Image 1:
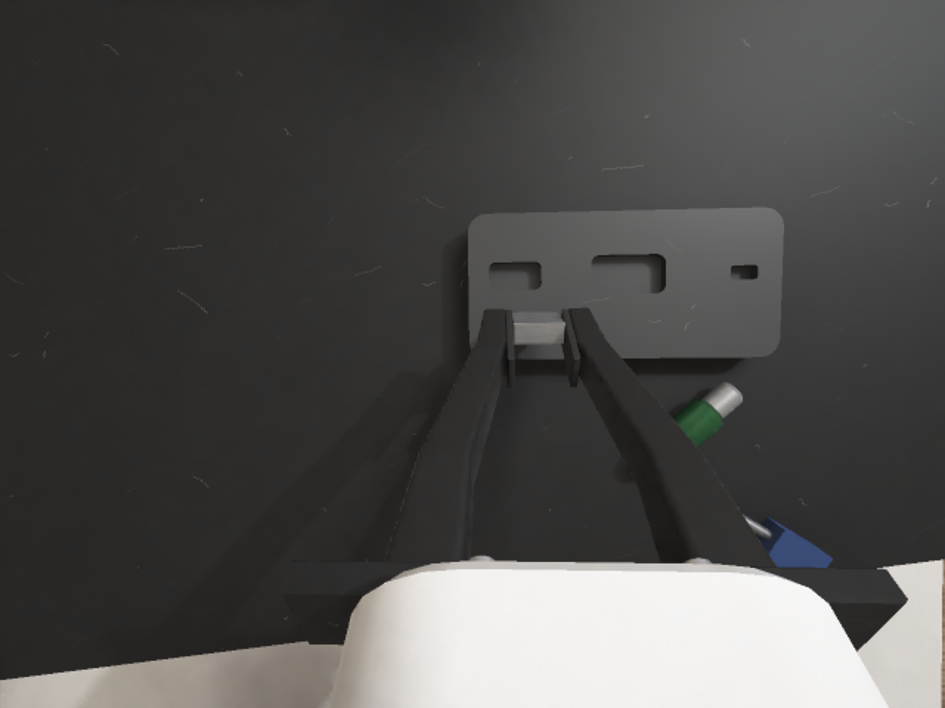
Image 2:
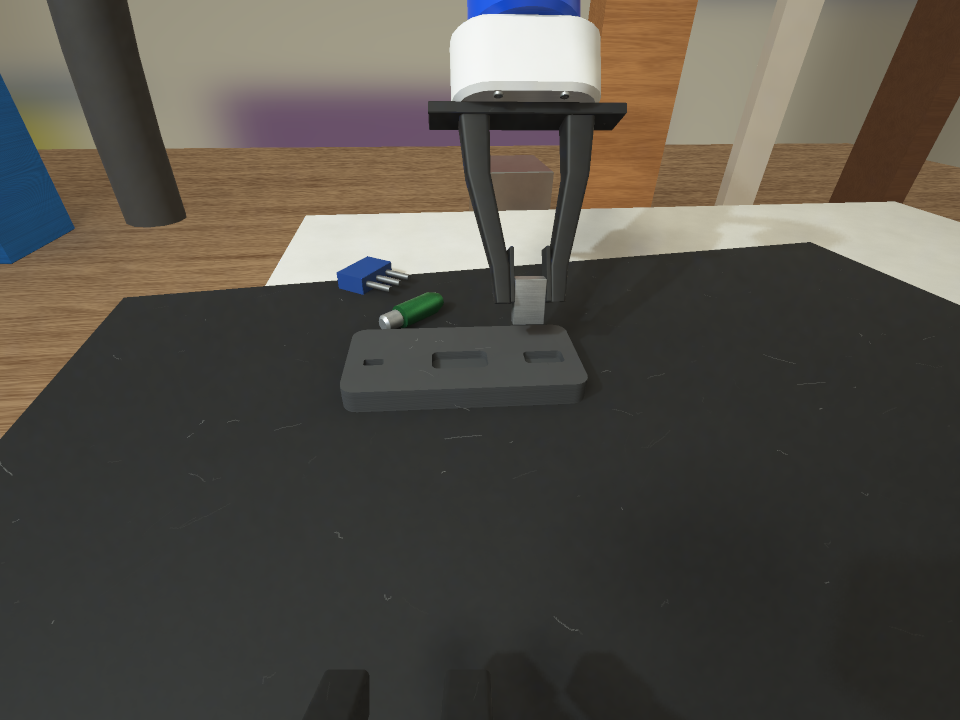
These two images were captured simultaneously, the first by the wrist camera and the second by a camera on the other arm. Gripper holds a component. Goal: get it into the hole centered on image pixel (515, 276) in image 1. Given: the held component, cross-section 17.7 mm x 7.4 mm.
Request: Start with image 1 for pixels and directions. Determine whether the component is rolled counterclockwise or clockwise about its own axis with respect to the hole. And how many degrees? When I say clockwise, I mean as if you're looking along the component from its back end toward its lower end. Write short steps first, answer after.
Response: Across its lower end, its midline runs from [512, 321] to [554, 321]
Matched to the hole, that would run from [512, 321] to [554, 321]
So it's rolled about 0°
Final answer: 0°

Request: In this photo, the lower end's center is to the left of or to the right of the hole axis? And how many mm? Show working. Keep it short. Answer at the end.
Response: Lower end at [533, 321], hole at [515, 276]
Gap along the axis ≈ 11.1 mm
Pushed straight in, it lands at [531, 320]
Its miss has a component of 16.7 px right
Scale that way ≈ 2.41 px/mm
Offset = 16.7 / 2.41 = 6.9 mm
Final answer: Right, 6.9 mm

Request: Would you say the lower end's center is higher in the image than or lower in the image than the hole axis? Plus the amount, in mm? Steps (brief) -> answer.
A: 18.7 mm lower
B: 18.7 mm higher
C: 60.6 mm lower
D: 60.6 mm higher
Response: Lower end at [533, 321], hole at [515, 276]
Gap along the axis ≈ 11.1 mm
Pushed straight in, it lands at [531, 320]
Its miss has a component of 45.0 px toward the bottom of the picture
Scale that way ≈ 2.41 px/mm
Offset = 45.0 / 2.41 = 18.7 mm
Final answer: A

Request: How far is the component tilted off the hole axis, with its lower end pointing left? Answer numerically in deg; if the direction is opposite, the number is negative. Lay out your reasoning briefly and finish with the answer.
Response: Lower end at [533, 321]
20 mm back along its center line: [537, 330]
If it were straight, that would be at [538, 321]
The difference has a component of 0.2 px left
At about 2.87 px/mm, that's 0.2 / 2.87 = 0.1 mm
Its back end leans asin(0.1 / 20) = 0° that way
Final answer: 0

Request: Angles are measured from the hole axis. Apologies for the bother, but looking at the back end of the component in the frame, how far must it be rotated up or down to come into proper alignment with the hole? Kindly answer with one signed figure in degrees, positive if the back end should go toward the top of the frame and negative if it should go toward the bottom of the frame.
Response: +9°

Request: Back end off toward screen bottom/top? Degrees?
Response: Toward screen bottom, 9°
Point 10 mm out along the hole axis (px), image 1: [516, 273]
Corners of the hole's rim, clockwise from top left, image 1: [488, 262], [541, 261], [541, 289], [489, 290]
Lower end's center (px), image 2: [527, 322]
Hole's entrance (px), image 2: [543, 356]
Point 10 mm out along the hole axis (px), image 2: [545, 341]
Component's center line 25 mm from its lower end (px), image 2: [530, 279]
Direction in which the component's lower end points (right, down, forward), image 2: [-0.01, 0.90, 0.43]
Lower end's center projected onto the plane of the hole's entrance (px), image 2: [525, 339]

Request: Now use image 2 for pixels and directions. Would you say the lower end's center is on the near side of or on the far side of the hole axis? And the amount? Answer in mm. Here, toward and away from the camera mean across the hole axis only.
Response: Far side, 16.6 mm

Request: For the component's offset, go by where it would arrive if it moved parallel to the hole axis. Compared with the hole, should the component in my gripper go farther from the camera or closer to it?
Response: It should go closer to the camera.
